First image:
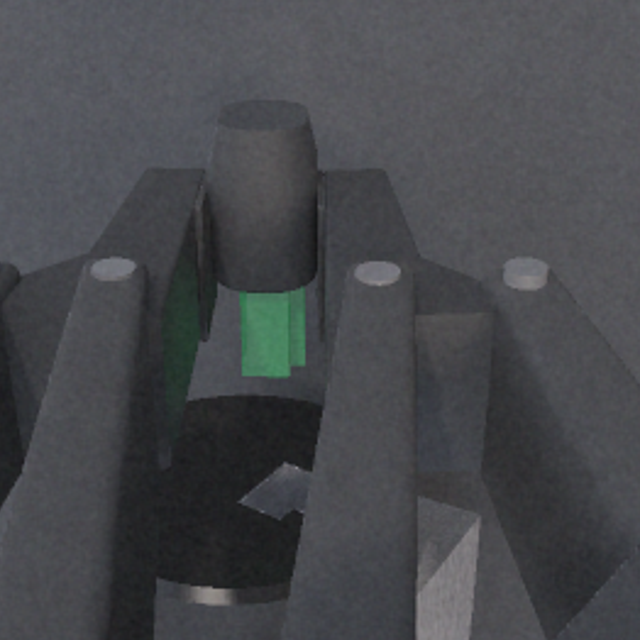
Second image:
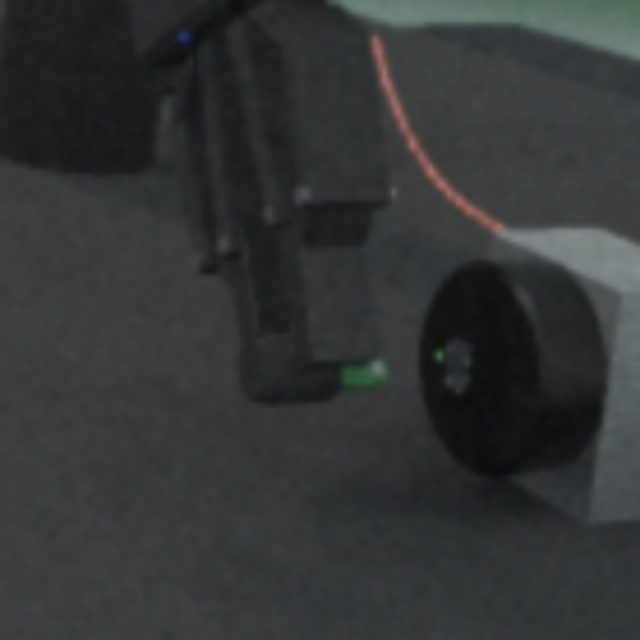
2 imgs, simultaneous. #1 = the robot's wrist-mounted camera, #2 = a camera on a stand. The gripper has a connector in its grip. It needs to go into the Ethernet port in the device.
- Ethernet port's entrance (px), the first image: [282, 490]
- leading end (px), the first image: [267, 357]
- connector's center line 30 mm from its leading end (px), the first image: [263, 168]
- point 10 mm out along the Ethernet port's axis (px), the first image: [280, 441]
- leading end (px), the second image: [377, 363]
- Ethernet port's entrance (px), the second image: [459, 364]
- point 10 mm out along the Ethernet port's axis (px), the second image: [428, 367]
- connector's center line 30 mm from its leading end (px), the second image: [277, 369]
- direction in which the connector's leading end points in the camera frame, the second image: [0.83, 0.04, 0.56]
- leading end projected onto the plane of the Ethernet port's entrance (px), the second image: [460, 356]
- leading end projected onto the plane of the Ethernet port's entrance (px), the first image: [274, 497]
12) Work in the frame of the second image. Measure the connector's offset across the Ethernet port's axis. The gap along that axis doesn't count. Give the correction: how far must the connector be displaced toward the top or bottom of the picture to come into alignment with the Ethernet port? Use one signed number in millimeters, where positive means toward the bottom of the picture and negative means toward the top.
+2.1 mm
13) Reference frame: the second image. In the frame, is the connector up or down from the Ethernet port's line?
It's up from the line in the frame.
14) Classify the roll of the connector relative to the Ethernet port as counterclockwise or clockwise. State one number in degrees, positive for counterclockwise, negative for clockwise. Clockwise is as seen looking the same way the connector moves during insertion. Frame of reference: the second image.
33
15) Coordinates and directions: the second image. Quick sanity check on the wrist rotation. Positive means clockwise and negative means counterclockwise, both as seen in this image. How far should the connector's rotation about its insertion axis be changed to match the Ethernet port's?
33°
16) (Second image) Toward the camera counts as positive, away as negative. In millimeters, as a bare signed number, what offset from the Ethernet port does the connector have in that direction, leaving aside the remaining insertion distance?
0.8
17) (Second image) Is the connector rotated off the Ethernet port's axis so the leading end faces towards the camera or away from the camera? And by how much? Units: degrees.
towards, 1°
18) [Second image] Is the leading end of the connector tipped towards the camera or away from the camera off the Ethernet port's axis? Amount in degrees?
towards, 1°
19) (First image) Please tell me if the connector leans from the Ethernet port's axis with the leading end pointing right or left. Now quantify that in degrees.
left, 1°
